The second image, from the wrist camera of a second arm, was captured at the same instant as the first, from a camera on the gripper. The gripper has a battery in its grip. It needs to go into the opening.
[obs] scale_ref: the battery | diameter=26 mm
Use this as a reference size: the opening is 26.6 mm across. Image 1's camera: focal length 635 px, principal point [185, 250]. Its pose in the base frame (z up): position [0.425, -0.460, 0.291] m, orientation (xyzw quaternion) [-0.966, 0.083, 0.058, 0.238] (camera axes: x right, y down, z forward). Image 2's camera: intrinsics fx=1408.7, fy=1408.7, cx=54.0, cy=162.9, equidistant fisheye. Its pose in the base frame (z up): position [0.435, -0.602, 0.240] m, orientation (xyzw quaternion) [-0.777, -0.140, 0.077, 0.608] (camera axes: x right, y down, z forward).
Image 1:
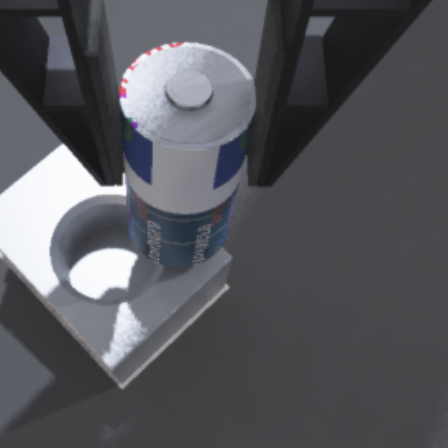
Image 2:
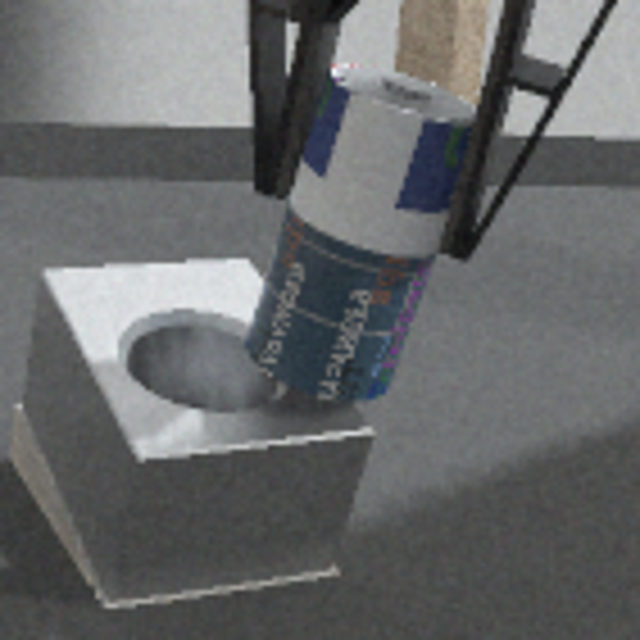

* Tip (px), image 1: [178, 222]
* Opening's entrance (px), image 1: [108, 248]
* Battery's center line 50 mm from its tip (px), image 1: [189, 92]
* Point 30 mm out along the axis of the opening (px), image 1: [93, 205]
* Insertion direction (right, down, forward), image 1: [-0.01, 0.30, 0.95]
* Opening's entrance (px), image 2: [205, 358]
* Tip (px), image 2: [316, 364]
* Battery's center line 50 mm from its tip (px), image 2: [407, 91]
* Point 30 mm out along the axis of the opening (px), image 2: [237, 206]
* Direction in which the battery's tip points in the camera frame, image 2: [-0.23, 0.92, 0.33]
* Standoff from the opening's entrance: 3 mm
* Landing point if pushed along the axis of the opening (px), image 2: [313, 377]
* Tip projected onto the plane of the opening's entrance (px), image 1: [178, 226]
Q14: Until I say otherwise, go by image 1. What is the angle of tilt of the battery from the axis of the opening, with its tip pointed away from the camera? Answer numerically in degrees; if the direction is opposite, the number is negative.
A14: -9
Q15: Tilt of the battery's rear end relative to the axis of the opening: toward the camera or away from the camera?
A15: Away
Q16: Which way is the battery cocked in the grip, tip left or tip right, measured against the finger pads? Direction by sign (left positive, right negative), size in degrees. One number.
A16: 3
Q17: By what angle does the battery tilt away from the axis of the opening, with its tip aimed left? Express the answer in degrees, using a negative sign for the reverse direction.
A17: 4
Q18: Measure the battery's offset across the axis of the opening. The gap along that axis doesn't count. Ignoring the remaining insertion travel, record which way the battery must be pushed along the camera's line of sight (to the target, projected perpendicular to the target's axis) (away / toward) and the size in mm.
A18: Toward, 3 mm
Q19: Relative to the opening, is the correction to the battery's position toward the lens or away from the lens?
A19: Toward the lens
